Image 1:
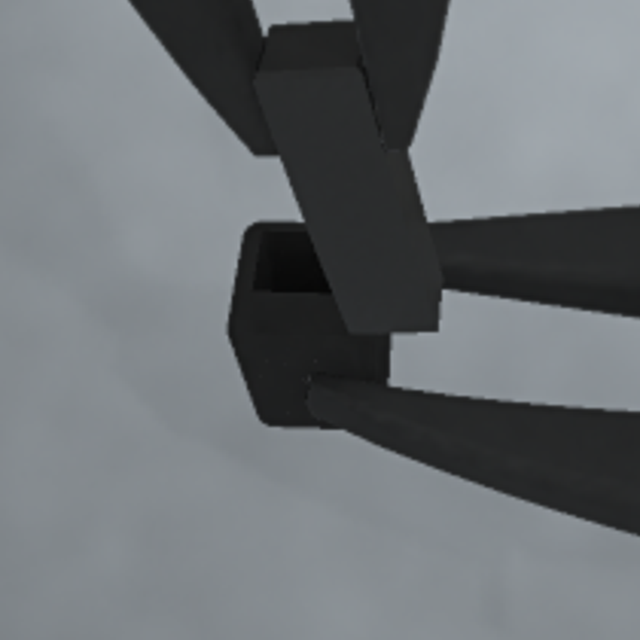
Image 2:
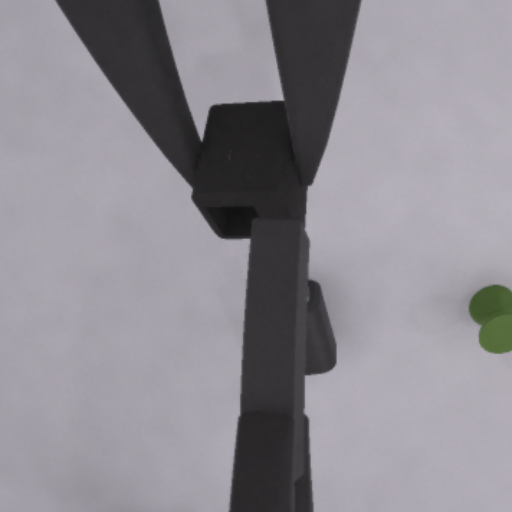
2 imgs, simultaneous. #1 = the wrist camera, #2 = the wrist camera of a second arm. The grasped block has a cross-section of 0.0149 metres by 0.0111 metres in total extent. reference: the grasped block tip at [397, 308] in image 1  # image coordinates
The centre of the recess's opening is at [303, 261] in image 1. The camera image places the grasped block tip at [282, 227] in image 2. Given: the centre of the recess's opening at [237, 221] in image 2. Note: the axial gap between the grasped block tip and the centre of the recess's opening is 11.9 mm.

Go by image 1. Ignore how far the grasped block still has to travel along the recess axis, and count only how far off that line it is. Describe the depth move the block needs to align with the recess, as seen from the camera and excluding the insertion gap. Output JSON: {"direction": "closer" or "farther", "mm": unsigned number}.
{"direction": "farther", "mm": 22}
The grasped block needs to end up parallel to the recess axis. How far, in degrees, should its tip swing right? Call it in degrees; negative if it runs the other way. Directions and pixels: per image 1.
-6.9
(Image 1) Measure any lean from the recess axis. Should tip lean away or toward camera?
away
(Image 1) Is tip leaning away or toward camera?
toward
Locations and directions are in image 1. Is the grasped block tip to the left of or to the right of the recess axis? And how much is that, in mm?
15 mm right
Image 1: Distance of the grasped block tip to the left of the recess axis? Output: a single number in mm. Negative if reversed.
-15
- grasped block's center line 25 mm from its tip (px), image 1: [364, 211]
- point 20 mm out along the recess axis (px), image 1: [288, 192]
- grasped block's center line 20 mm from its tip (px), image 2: [277, 311]
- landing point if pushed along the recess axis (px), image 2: [286, 184]
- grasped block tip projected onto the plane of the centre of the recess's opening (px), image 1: [403, 346]
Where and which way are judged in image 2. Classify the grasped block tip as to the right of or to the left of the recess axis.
right
